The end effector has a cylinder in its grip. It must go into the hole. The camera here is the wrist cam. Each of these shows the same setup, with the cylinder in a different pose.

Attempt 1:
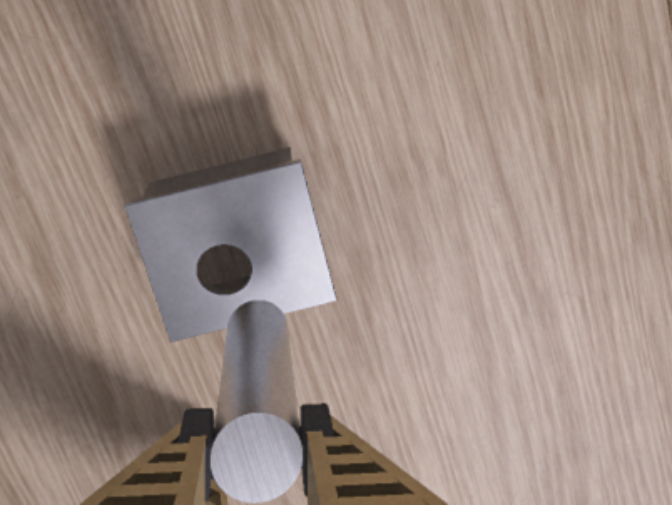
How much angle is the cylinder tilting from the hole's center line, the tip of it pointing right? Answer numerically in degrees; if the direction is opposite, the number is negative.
-0.1

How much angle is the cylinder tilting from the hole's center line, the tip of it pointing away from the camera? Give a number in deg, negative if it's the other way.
11.7

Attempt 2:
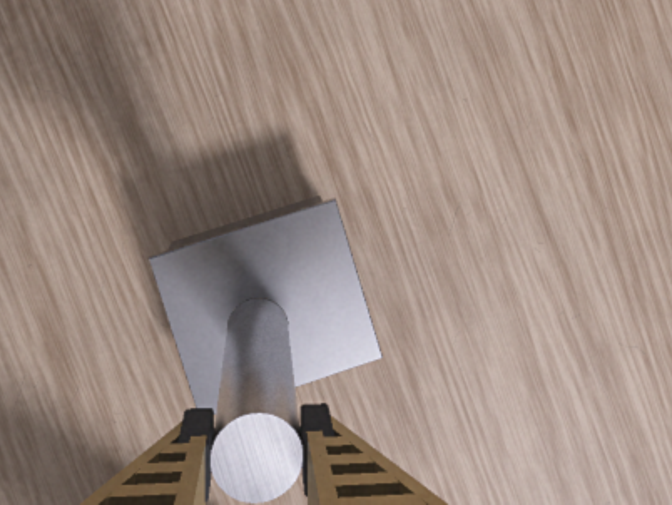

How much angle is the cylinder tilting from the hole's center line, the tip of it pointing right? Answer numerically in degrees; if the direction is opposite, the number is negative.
0.0

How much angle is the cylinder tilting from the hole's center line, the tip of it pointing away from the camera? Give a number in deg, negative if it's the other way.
-0.4

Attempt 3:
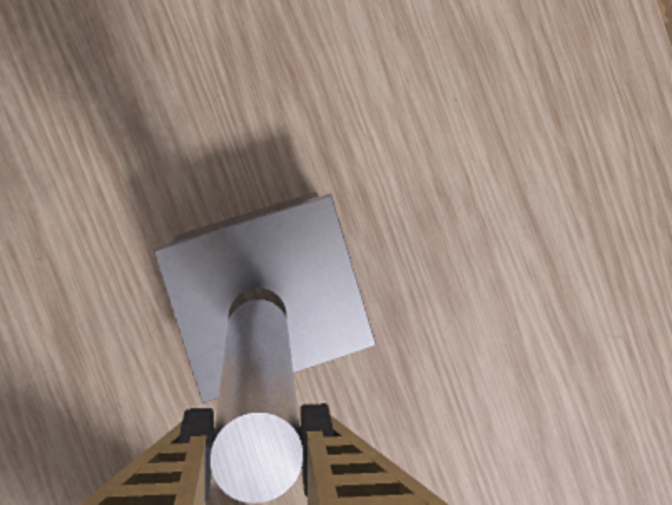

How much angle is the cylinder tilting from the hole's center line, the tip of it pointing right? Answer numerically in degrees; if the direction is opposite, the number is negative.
0.0

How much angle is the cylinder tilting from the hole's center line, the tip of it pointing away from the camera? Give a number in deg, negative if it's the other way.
0.0

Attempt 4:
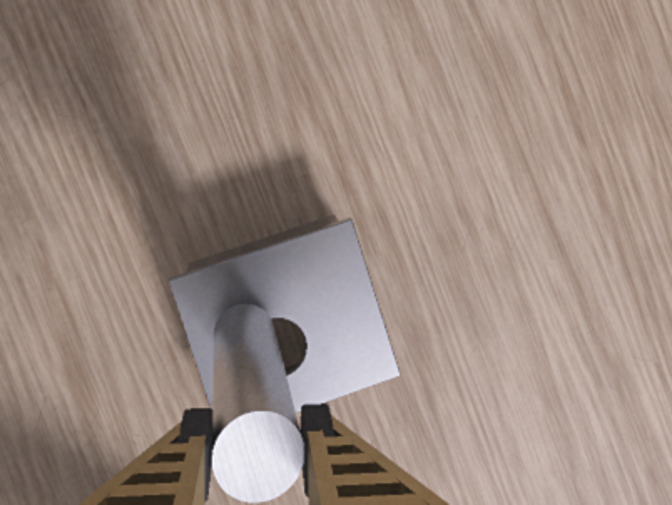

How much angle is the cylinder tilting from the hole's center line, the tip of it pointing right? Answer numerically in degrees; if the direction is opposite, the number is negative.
-3.7

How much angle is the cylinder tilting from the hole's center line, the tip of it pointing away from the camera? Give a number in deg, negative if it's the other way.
-0.2

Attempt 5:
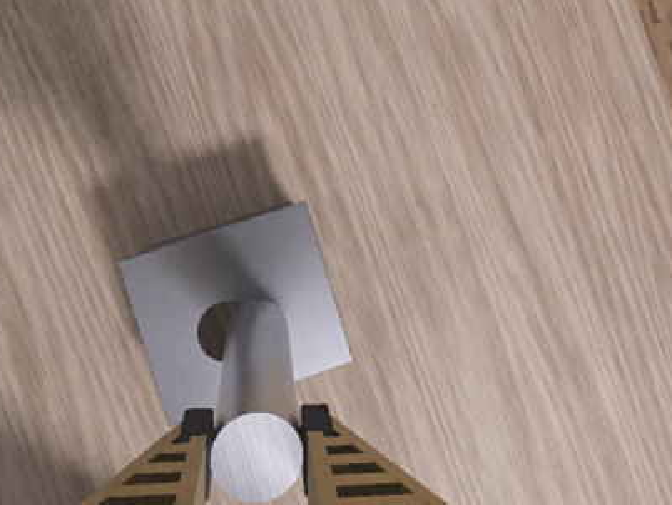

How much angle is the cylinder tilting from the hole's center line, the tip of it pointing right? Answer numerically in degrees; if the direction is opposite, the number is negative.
1.4

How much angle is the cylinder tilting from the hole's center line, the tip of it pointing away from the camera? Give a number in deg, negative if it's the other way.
-2.7

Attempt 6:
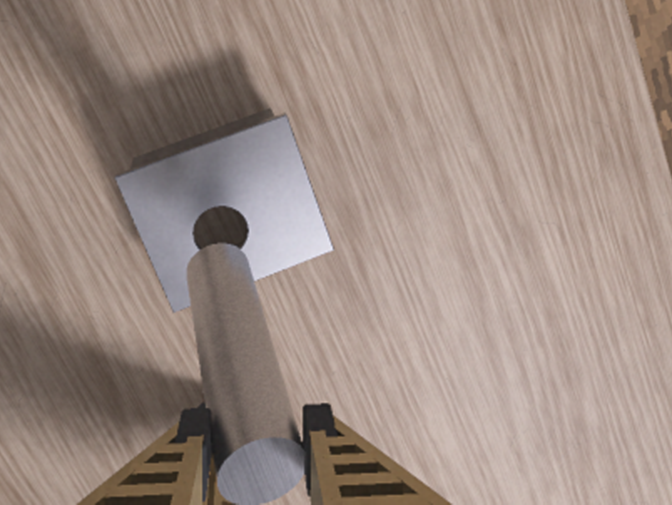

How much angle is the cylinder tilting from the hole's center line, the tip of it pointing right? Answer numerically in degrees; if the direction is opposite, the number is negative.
-4.7

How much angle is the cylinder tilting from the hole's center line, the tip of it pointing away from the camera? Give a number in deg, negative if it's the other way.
-10.6

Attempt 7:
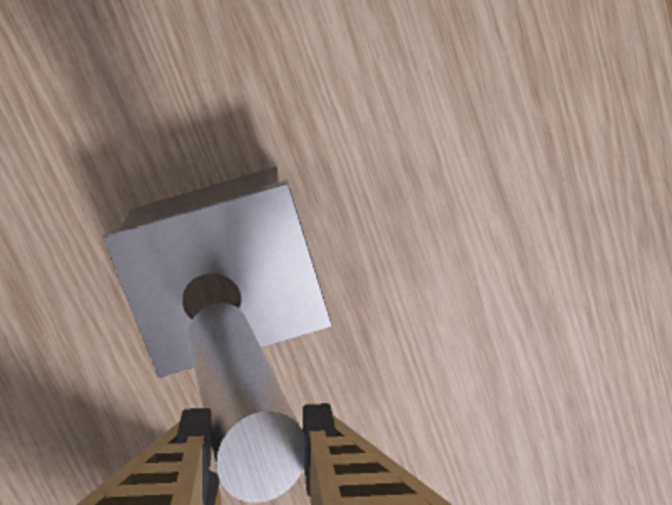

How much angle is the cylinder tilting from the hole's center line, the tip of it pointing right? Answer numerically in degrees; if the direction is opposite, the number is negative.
-9.3

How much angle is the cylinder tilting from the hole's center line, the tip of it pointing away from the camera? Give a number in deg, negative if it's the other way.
13.1

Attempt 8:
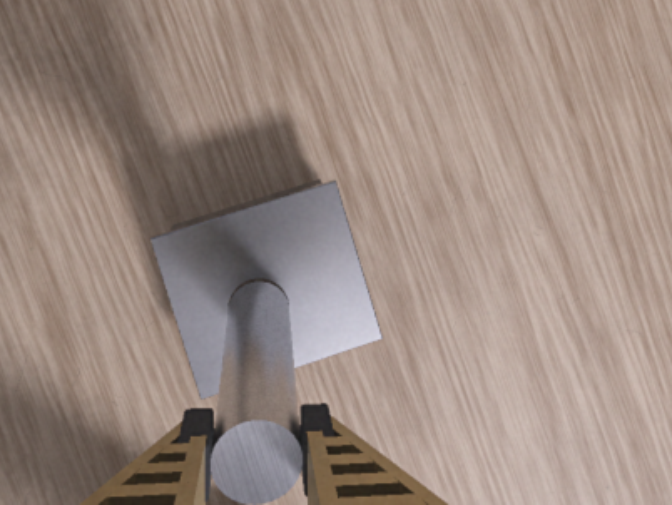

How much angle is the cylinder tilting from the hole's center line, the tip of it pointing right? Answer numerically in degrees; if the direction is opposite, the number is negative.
0.3

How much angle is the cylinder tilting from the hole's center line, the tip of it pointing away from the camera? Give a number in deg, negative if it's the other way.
-6.2
